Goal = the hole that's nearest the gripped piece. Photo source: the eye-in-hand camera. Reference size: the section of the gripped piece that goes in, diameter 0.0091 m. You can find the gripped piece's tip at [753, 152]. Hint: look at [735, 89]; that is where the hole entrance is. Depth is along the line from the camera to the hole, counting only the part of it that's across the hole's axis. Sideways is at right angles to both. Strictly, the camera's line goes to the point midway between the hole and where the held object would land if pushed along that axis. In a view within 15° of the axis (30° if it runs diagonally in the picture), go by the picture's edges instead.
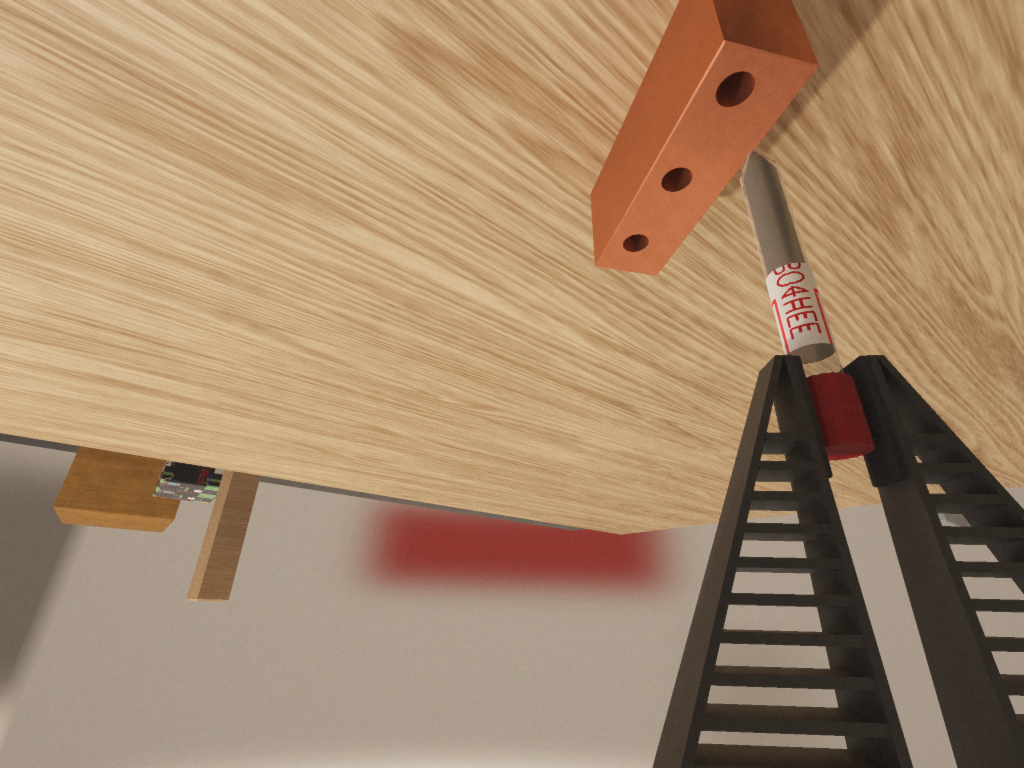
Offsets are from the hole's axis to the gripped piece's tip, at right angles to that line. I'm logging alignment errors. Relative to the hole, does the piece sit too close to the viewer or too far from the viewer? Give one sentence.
It sits too far from the viewer.
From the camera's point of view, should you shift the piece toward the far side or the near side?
The near side
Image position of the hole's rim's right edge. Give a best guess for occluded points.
[754, 79]
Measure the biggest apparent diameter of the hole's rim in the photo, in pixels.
44 px
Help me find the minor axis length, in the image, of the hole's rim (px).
29 px
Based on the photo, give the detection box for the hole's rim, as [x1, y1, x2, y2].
[715, 71, 755, 107]
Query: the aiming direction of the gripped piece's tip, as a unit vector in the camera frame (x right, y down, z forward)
[0.02, -0.90, 0.43]
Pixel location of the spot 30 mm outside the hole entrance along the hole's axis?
[755, 162]
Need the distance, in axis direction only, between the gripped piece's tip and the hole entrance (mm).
25.6 mm
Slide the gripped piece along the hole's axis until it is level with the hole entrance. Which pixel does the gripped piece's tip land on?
[735, 91]
